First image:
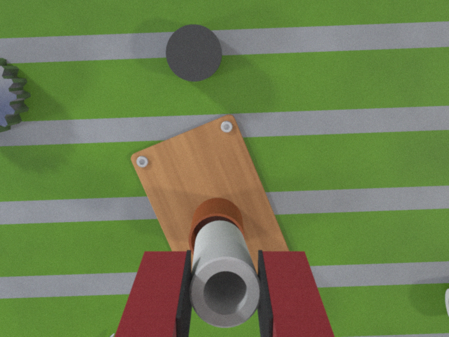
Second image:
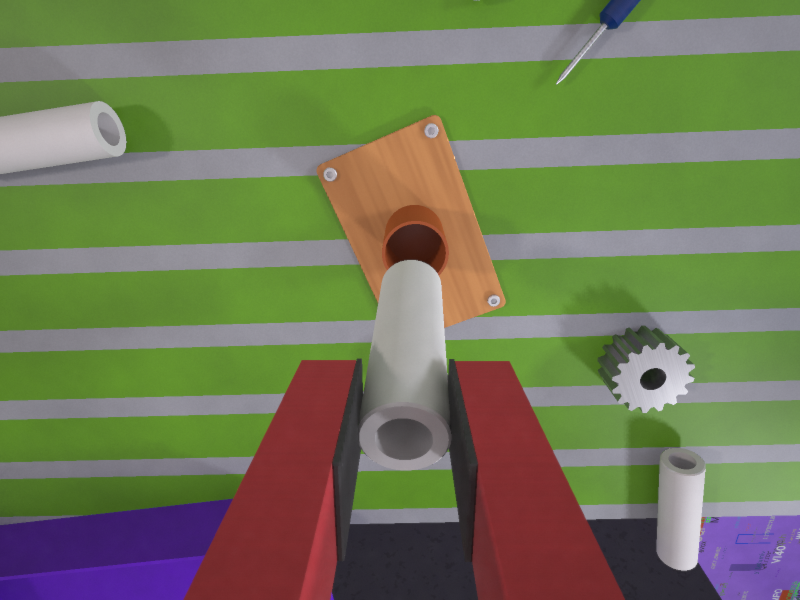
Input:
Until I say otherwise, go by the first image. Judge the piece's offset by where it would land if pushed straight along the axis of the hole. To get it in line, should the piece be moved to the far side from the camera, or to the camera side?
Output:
To the far side from the camera, 6 mm.

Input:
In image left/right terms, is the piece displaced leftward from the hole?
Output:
No

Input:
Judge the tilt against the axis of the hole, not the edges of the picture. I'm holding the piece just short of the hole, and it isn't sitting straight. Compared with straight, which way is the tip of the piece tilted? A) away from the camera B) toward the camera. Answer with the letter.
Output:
A

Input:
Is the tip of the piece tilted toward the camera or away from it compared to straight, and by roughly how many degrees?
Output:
Away from the camera, 7°

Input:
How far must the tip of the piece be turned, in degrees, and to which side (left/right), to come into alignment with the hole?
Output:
2 degrees, right
